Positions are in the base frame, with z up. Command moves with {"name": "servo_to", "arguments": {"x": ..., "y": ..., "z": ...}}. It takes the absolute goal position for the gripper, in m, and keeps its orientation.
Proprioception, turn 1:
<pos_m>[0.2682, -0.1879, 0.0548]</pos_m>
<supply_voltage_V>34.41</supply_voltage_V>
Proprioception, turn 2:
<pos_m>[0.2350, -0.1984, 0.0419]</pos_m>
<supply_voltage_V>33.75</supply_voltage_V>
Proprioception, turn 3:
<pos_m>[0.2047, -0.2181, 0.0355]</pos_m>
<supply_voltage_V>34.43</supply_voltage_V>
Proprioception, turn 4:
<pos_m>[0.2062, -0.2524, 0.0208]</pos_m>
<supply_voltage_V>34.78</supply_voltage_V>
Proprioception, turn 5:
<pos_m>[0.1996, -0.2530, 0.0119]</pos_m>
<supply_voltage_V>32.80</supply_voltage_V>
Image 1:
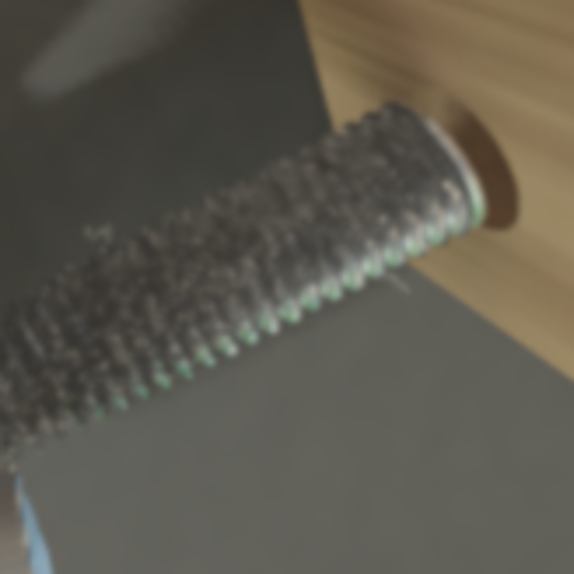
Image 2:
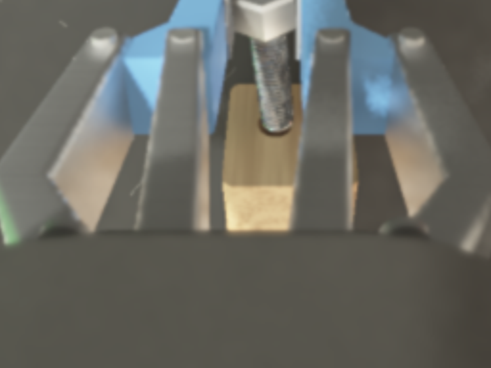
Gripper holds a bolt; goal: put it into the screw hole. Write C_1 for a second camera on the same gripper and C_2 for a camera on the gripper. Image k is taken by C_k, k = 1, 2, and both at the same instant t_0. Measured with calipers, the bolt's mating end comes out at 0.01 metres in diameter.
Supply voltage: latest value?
32.80 V
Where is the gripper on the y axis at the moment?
-0.2530
